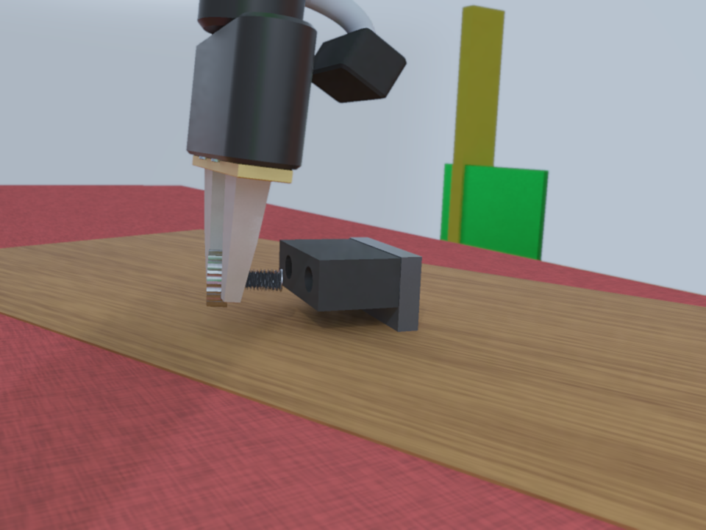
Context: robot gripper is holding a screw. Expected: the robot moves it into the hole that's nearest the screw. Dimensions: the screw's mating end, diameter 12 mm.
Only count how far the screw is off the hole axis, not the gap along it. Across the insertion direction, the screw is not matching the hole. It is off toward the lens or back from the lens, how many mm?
Back from the lens, 4.7 mm.
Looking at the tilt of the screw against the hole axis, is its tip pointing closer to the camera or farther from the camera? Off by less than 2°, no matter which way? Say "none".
Closer
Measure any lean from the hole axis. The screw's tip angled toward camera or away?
toward
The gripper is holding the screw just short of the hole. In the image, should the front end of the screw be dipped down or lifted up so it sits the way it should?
up
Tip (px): [282, 280]
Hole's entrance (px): [308, 279]
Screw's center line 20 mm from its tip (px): [242, 279]
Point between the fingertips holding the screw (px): [222, 293]
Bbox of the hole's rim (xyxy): [304, 266, 312, 292]
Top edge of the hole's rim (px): [308, 266]
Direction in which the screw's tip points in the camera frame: [0.98, 0.04, 0.17]
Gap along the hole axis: 12.7 mm
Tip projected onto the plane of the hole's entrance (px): [305, 279]
